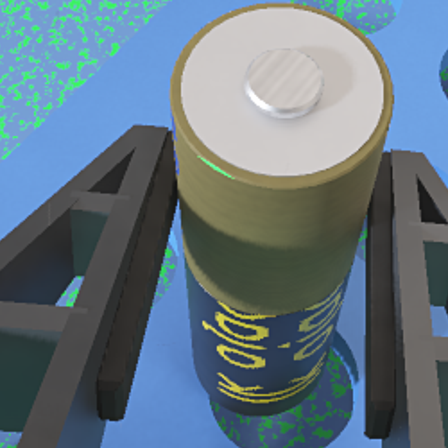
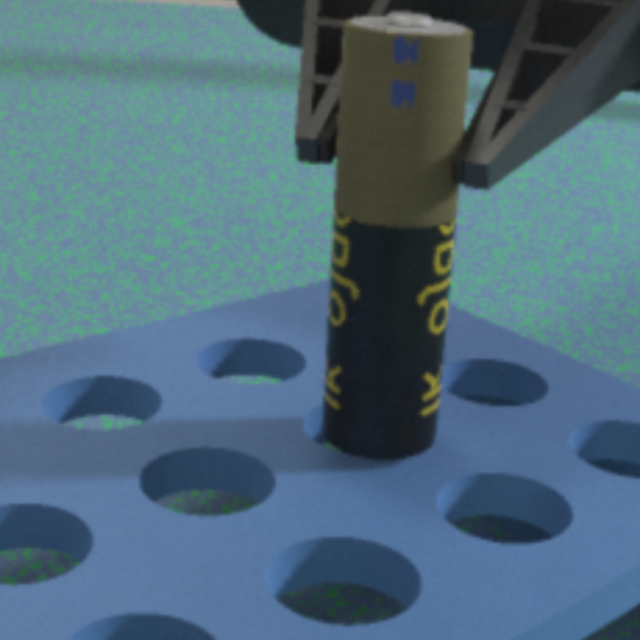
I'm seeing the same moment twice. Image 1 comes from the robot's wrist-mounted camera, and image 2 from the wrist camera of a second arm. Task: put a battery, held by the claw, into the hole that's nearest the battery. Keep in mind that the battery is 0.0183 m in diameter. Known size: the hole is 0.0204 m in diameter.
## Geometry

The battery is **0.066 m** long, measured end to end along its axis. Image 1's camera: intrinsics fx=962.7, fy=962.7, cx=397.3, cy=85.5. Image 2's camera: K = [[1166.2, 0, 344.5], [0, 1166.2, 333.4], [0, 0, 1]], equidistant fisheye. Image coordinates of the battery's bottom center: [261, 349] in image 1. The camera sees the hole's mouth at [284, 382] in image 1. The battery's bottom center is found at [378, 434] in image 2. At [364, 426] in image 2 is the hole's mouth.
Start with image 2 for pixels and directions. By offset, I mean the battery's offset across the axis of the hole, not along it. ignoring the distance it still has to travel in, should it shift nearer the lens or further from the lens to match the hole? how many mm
further from the lens, 5 mm
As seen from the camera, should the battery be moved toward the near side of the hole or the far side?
far
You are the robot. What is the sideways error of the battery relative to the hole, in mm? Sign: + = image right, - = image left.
+2 mm
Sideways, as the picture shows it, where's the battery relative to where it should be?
Too far right
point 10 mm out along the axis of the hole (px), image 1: [287, 358]
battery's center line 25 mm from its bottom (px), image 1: [267, 278]
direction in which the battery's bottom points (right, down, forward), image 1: [-0.15, 0.55, 0.82]
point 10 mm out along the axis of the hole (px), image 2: [368, 371]
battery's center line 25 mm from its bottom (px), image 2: [389, 288]
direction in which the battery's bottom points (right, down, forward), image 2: [-0.06, 0.92, 0.38]
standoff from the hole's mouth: 0.001 m
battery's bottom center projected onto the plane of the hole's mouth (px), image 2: [378, 440]
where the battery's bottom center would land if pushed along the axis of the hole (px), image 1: [260, 352]
